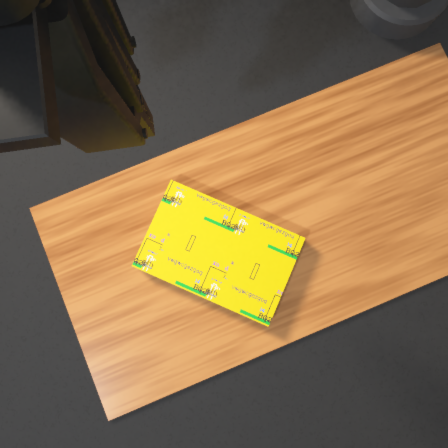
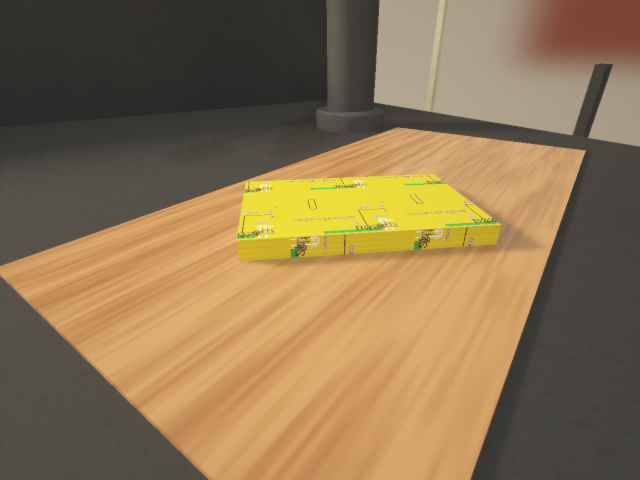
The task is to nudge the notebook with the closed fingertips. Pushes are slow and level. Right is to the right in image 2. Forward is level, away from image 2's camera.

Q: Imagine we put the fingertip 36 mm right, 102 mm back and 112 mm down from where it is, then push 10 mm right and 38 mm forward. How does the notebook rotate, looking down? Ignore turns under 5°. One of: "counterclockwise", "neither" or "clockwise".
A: clockwise
